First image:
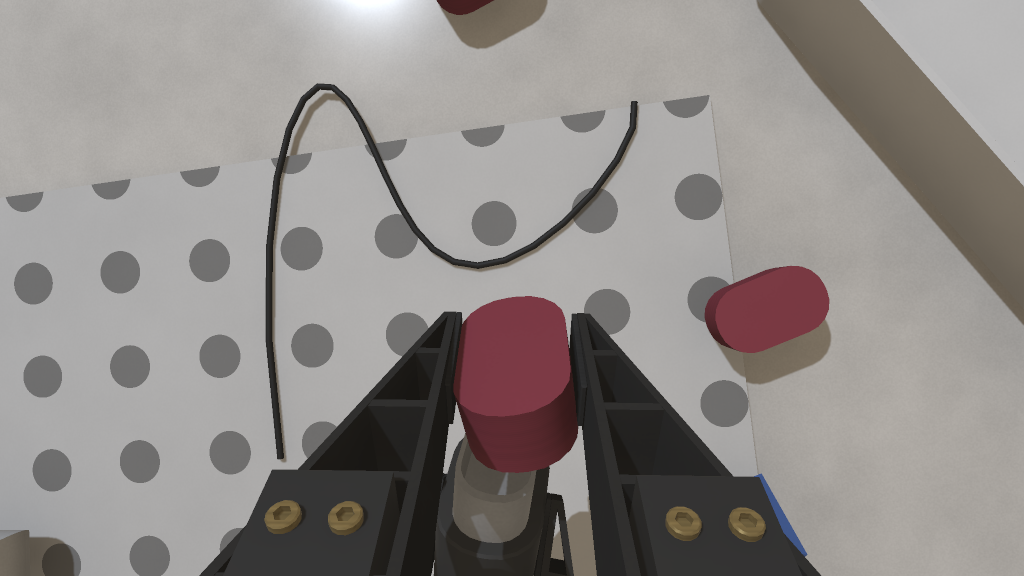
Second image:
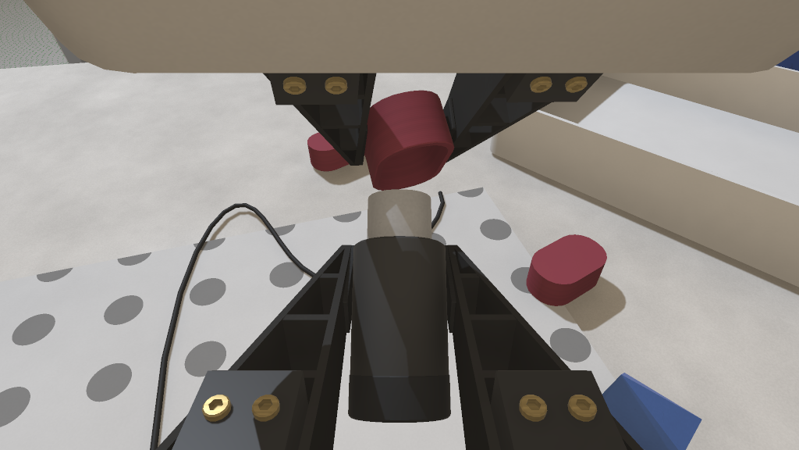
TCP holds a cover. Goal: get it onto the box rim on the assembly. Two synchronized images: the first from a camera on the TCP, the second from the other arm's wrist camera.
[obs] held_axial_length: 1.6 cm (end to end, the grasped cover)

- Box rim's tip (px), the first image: (501, 444)
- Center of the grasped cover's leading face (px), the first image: (523, 403)
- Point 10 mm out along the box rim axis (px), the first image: (505, 412)
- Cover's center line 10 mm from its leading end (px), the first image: (516, 369)
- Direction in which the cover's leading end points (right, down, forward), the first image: [0.16, 0.82, 0.54]
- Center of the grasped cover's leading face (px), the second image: (411, 169)
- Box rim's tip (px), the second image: (399, 208)
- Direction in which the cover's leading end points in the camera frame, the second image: [0.25, 0.95, -0.20]
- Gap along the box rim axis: 12.9 mm
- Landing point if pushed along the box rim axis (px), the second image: (411, 209)
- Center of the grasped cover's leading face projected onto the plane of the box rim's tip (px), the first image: (517, 444)

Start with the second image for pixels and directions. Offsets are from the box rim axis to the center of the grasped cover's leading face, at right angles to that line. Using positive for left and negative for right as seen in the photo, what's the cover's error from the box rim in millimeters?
-3.7 mm

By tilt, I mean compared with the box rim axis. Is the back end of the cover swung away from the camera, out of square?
No

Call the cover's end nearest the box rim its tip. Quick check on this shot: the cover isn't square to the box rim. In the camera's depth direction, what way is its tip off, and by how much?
Away from the camera, 4°

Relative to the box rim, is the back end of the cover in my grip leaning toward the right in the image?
No

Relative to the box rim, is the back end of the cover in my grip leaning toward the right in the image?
No

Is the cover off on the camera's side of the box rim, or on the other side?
the other side

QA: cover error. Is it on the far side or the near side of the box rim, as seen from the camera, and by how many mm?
Far side, 0.9 mm

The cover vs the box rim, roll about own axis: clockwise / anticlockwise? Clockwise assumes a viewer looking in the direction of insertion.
Anticlockwise

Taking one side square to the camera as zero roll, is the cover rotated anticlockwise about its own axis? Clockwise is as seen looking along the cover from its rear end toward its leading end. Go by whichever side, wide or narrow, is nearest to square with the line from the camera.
Yes

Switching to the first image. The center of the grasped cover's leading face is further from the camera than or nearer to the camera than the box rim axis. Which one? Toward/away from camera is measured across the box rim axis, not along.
Further
